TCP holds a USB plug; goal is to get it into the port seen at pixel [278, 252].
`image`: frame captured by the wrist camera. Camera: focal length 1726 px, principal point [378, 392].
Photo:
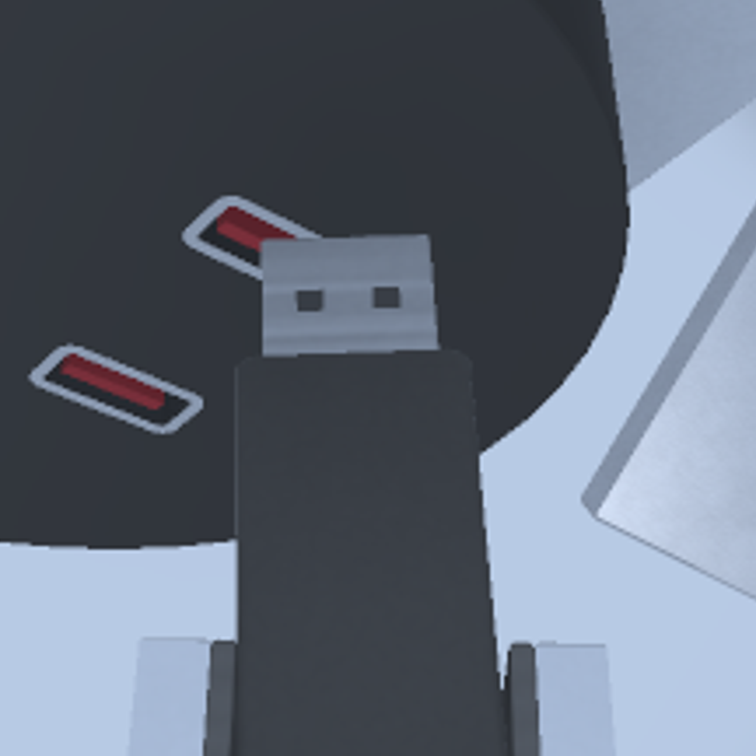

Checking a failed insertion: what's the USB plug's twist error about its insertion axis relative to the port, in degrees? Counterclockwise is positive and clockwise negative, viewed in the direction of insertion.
38.4°
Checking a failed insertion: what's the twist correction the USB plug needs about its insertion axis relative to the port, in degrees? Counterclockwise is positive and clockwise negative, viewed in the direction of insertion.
-38.4°
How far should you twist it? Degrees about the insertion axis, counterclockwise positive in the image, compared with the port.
-38.4
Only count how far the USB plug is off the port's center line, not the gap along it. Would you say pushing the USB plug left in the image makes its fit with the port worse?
No
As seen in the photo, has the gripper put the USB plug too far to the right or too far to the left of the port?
It has put it too far to the right.
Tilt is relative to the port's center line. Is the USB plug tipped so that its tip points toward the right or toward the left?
Its tip points toward the left.
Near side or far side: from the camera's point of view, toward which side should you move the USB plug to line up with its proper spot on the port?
Far side
